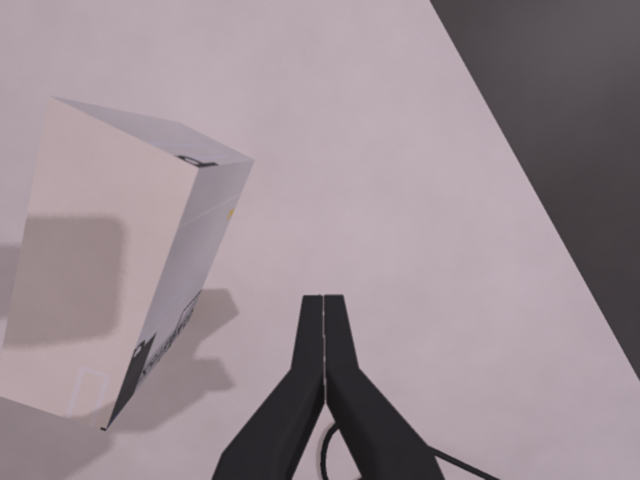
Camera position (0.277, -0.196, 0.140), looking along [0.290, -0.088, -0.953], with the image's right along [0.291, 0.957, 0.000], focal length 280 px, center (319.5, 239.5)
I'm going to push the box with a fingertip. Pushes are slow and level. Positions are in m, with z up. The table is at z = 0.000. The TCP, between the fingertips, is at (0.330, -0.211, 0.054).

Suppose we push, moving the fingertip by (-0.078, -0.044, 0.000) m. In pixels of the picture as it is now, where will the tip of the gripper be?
(95, 125)

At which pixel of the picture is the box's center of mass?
(146, 256)

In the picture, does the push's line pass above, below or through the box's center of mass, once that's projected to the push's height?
Above it

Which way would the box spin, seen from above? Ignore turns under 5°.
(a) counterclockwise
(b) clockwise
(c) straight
a

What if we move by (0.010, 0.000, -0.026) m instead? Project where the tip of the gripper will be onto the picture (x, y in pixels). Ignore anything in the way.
(329, 300)

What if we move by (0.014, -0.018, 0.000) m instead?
(288, 357)

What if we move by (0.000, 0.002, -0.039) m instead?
(326, 268)

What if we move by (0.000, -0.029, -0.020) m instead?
(257, 305)

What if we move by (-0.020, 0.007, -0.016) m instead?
(325, 242)

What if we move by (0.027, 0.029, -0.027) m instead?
(400, 315)

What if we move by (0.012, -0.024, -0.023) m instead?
(279, 320)

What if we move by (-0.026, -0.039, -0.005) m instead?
(195, 272)
